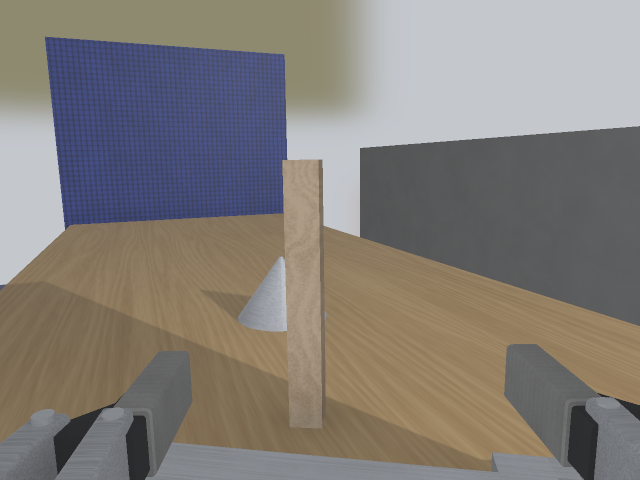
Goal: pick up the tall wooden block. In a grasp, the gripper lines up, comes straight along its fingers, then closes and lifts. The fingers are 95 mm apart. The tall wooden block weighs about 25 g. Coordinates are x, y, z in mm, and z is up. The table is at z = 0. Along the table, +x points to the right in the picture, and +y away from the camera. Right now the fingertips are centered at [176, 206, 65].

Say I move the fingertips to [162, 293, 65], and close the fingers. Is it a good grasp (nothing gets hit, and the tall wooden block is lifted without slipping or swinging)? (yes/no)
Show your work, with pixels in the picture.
Open fingertips: [212, 296] and [407, 292]
Their height above the table: 65 mm
Way in: clear.
The fingers overlap it by 10 mm from their tips.
Width at the pads: 16 mm
Once gripped, the pads press on it head-on.
Weight: about 25 g
Center of mass: [305, 294]
The pads can hold that.
Answer: yes

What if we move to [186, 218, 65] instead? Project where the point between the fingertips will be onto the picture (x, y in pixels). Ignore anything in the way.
[377, 357]

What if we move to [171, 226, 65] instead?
[330, 349]

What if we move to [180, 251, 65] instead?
[351, 324]

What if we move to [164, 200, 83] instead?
[308, 324]
